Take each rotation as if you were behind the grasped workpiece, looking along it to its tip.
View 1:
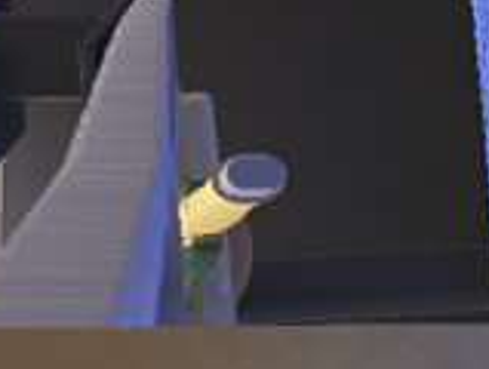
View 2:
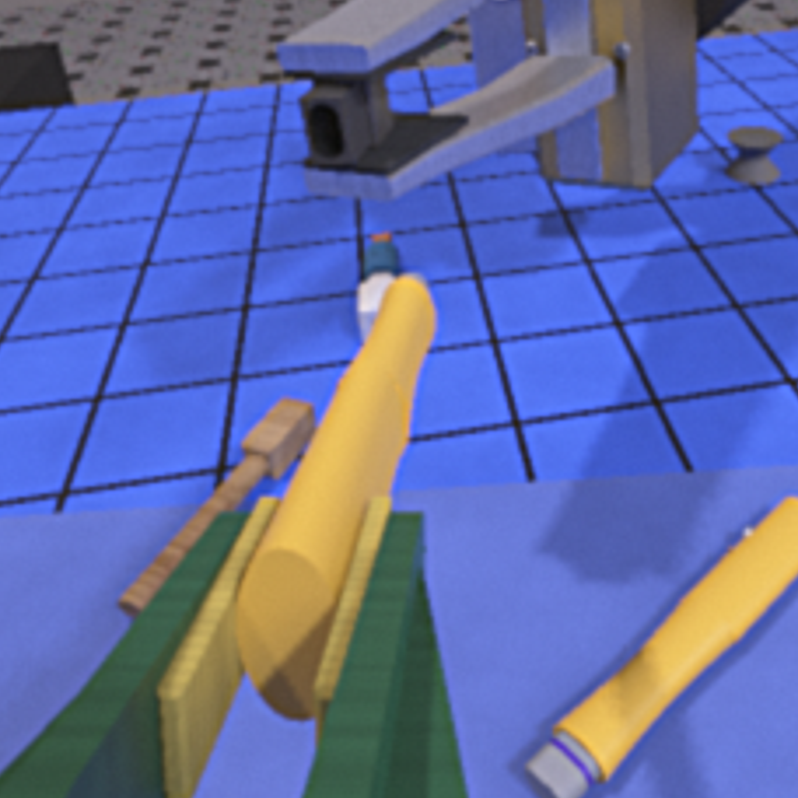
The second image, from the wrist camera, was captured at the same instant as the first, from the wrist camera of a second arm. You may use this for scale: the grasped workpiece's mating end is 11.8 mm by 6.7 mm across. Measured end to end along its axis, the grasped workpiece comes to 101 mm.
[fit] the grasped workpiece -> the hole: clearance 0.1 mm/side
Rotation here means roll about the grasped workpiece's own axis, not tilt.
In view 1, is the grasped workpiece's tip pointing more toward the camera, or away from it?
Toward
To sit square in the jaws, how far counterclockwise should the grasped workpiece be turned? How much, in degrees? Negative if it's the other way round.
-6
